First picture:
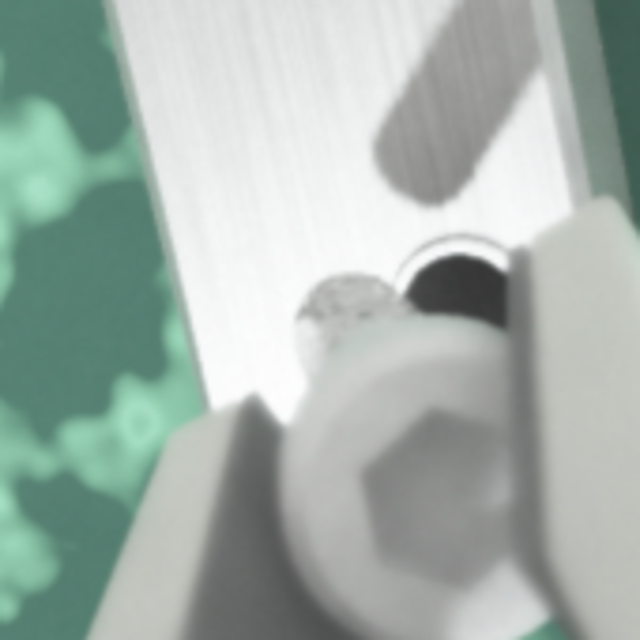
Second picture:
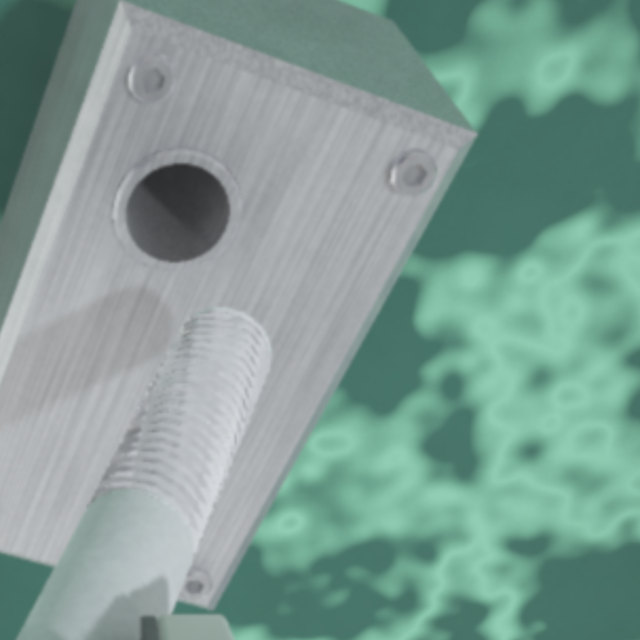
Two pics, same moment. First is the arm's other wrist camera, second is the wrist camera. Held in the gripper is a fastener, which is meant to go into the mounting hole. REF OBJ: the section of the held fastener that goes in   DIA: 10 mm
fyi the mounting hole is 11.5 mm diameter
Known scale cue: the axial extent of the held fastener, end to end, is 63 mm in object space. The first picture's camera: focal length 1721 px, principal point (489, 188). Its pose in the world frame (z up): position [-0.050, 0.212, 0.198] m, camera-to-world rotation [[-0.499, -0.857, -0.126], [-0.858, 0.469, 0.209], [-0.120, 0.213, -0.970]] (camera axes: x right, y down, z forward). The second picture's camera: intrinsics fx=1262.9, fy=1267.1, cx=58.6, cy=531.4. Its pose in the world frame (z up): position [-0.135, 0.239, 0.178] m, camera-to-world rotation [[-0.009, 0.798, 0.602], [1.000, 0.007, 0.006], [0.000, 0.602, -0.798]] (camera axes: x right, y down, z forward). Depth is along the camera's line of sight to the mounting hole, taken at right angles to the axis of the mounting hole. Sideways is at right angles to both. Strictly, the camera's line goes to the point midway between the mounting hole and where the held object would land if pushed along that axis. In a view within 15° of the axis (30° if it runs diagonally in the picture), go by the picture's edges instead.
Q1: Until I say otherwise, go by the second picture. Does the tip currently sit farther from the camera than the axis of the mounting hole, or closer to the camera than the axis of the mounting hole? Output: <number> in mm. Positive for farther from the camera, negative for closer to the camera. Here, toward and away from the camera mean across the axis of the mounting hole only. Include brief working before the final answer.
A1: The second picture: tip at (224, 349), mounting hole at (177, 214)
The first picture: tip at (351, 328), mounting hole at (461, 312)
Let g be the gap along the axis, d the offset away from the second picture's camera, and s the offset to the right in the second picture
s ≈ 2.1 mm
In the second picture it looks 14.1 mm out along the axis: 0.4 g + 0.92 d - 0.02 s = 14.1
In the first picture it looks 5.1 mm out along the axis: 0.31 g - 0.33 d + 0.89 s = 5.1
Solving: g = 18.3 mm, d = 7.4 mm
Answer: 7.4
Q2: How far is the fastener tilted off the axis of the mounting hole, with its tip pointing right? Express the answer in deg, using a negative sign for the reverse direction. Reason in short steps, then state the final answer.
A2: Tip at (224, 349)
30 mm back along its center line: (147, 516)
If it were straight, that would be at (262, 526)
The difference has a component of 111.6 px left
At about 12.08 px/mm, that's 111.6 / 12.08 = 9.2 mm
Its back end leans asin(9.2 / 30) = 18° that way, so its tip points right
Answer: 18
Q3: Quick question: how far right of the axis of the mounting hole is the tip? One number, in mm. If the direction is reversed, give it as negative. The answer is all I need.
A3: 2.1
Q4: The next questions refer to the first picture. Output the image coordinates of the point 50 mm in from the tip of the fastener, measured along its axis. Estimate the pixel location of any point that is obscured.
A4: (419, 446)
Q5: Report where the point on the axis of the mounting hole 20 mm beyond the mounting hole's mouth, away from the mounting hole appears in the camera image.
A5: (428, 382)
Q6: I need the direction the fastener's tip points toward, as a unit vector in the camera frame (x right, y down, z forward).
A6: [-0.15, -0.05, 0.99]
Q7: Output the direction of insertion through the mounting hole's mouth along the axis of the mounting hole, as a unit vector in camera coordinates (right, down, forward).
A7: [0.12, -0.21, 0.97]
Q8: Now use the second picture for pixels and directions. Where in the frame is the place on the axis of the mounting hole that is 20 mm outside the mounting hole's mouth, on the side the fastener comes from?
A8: (193, 296)
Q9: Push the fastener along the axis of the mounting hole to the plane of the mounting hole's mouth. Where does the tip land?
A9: (207, 270)
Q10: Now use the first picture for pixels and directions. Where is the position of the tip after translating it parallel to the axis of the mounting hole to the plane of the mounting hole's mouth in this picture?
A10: (390, 270)
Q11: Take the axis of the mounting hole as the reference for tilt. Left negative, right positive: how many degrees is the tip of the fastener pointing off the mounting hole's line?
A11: -9°
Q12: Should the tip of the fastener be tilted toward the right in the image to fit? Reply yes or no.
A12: yes
